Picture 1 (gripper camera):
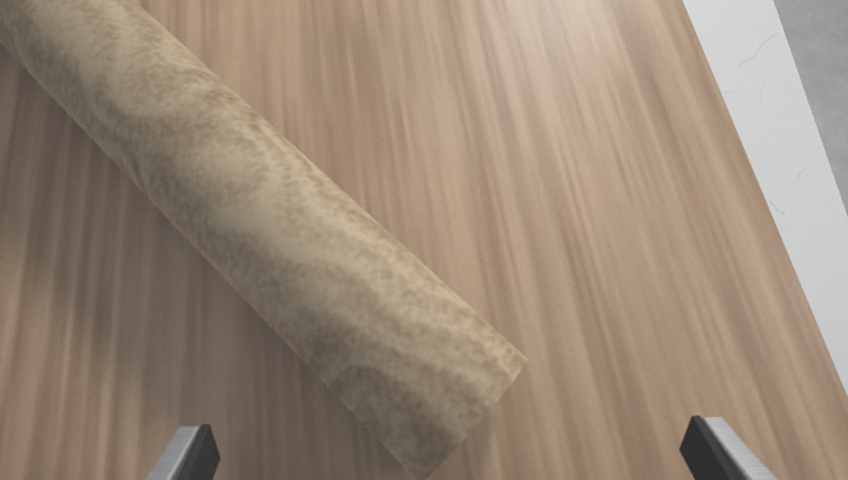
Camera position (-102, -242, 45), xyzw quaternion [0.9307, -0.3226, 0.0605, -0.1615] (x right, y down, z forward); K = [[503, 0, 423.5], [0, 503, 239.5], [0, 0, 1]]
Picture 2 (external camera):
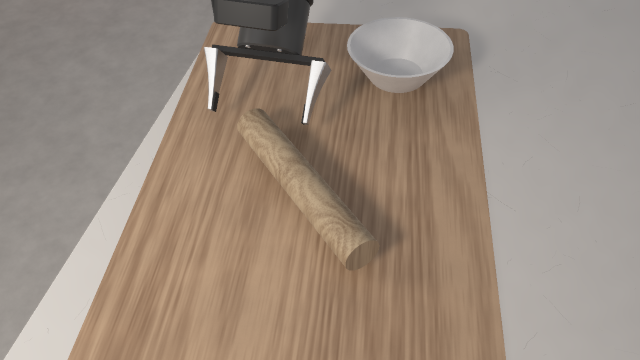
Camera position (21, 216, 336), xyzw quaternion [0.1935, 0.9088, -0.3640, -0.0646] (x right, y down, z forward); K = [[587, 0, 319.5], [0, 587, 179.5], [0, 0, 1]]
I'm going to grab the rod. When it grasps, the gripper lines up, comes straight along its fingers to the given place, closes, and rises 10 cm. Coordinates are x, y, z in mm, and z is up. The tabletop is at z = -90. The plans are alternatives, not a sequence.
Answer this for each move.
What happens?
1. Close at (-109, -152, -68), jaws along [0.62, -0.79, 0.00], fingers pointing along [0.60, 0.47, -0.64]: A finger hits the rod on the way in.
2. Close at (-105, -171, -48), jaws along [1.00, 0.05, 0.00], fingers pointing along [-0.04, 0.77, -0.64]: The fingers miss it, and close on air.
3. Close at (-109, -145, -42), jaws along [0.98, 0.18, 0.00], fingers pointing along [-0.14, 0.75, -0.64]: The fingers miss it, and close on air.
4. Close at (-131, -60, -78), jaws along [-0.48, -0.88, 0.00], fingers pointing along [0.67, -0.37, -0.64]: It slips out as the fingers close.
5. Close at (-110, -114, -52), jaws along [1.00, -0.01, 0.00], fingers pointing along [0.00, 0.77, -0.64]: It slips out as the fingers close.
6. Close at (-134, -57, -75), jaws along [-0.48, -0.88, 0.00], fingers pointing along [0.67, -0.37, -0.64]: It slips out as the fingers close.
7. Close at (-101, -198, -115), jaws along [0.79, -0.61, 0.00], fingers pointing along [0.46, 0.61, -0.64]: A finger hits the table on the way in.
